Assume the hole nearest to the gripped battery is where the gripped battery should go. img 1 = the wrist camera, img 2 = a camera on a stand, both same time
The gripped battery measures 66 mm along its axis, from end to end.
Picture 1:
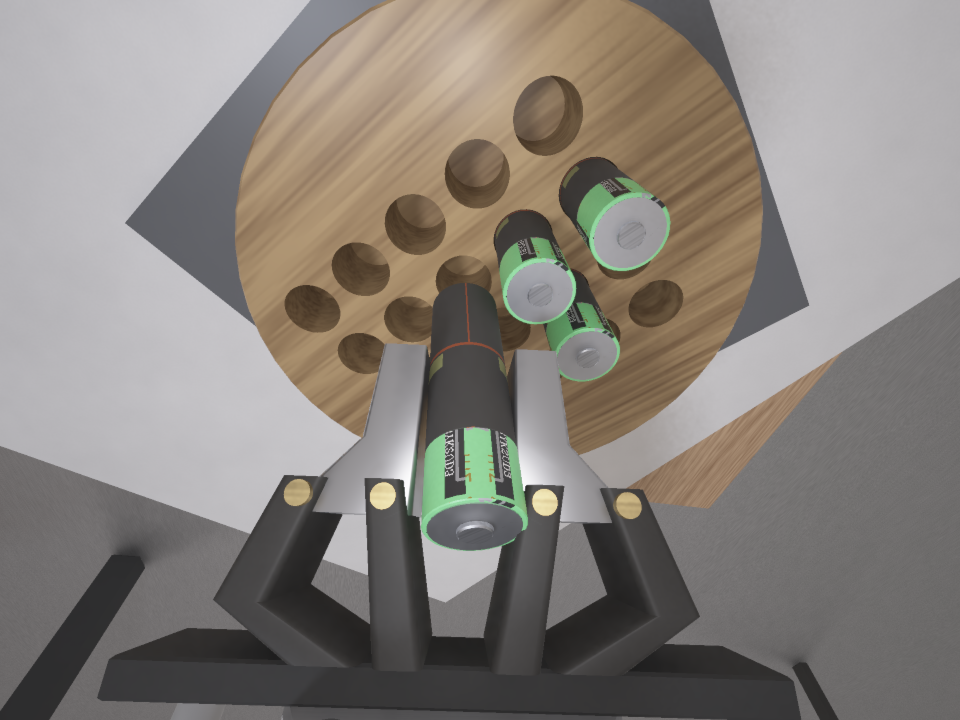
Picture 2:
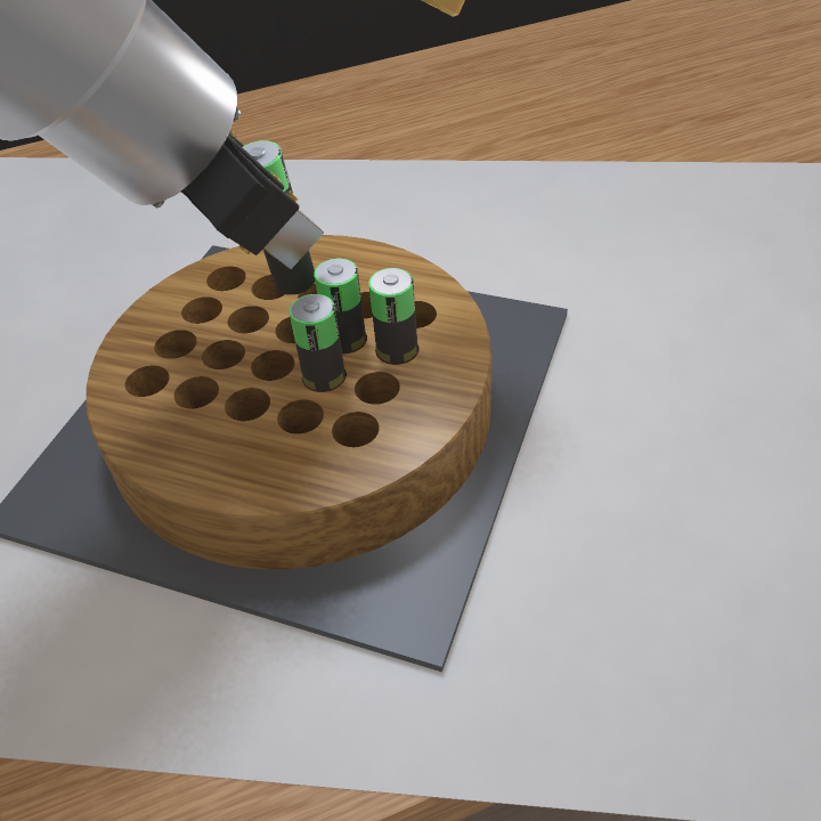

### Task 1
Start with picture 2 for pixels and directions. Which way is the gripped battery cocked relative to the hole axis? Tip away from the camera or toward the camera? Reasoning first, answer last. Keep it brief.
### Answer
Tip at [295, 280]
50 mm back along its center line: [267, 186]
If it were straight, that would be at [276, 180]
The difference has a component of 4.5 px toward the camera
At about 1.38 px/mm, that's 4.5 / 1.38 = 3.3 mm
Its back end leans asin(3.3 / 50) = 4° that way, so its tip points away from the camera
=> away
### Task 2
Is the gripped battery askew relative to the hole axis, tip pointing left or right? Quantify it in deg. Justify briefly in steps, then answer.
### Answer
Tip at [295, 280]
50 mm back along its center line: [267, 186]
If it were straight, that would be at [276, 180]
The difference has a component of 10.4 px left
At about 2.57 px/mm, that's 10.4 / 2.57 = 4.0 mm
Its back end leans asin(4.0 / 50) = 5° that way, so its tip points right
=> right, 5°
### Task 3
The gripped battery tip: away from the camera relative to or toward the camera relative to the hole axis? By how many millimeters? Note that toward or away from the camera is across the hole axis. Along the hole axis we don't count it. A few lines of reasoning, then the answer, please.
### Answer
Picture 2: tip at [295, 280], hole at [296, 329]
Picture 1: tip at [464, 309], hole at [463, 282]
Let g be the gap along the axis, d the offset away from picture 2's camera, and s the offset to the right in picture 2
s ≈ 3.8 mm
In picture 2 it looks 20.6 mm out along the axis: 0.76 g + 0.65 d = 20.6
In picture 1 it looks 0.4 mm across the axis (right is positive): -0.95 d + 0.32 s = 0.4
Solving: g = 26.4 mm, d = 0.9 mm
=> away, 0.9 mm
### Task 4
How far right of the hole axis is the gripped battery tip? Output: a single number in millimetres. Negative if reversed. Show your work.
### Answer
Tip at [295, 280], hole at [296, 329]
Gap along the axis ≈ 26.4 mm
Pushed straight in, it lands at [304, 326]
Its miss has a component of 8.4 px right
Scale that way ≈ 2.21 px/mm
Offset = 8.4 / 2.21 = 3.8 mm
=> 3.8
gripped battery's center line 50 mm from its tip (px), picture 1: [471, 455]
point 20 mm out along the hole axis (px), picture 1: [463, 310]
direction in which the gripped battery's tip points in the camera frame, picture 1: [-0.05, -0.66, 0.75]
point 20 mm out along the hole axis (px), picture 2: [289, 294]
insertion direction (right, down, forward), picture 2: [0.06, 0.69, 0.73]
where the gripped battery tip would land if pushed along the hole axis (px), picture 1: [465, 271]
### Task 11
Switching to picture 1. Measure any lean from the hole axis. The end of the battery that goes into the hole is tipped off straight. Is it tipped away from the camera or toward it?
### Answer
toward
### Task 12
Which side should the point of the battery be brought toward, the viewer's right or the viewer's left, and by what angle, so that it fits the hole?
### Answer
The viewer's right, 2°
